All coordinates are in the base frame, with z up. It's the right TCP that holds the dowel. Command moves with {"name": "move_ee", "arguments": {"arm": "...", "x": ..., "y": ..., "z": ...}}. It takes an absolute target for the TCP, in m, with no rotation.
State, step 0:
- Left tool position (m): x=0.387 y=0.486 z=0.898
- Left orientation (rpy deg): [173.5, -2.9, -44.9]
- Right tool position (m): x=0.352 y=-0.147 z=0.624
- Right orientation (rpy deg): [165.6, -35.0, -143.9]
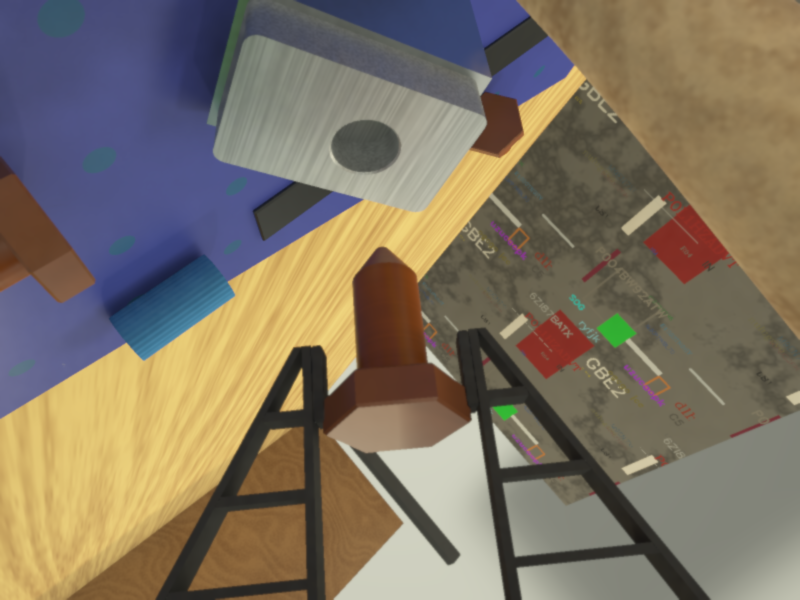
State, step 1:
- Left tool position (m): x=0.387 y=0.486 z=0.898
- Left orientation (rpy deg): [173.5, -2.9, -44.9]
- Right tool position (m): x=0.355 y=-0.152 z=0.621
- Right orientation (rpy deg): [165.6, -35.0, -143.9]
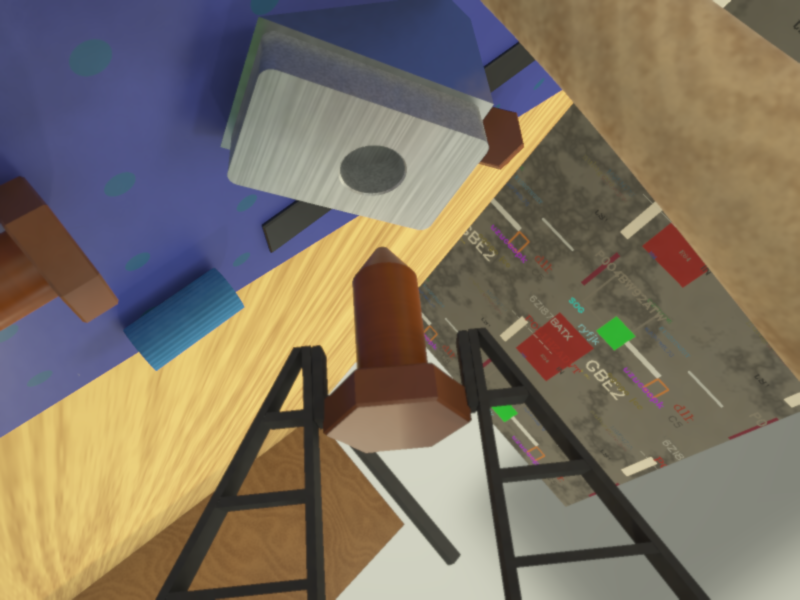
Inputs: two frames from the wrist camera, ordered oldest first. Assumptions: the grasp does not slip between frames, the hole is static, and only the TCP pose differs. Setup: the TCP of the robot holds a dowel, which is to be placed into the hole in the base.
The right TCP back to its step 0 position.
{"name": "move_ee", "arguments": {"arm": "right", "x": 0.352, "y": -0.147, "z": 0.624}}
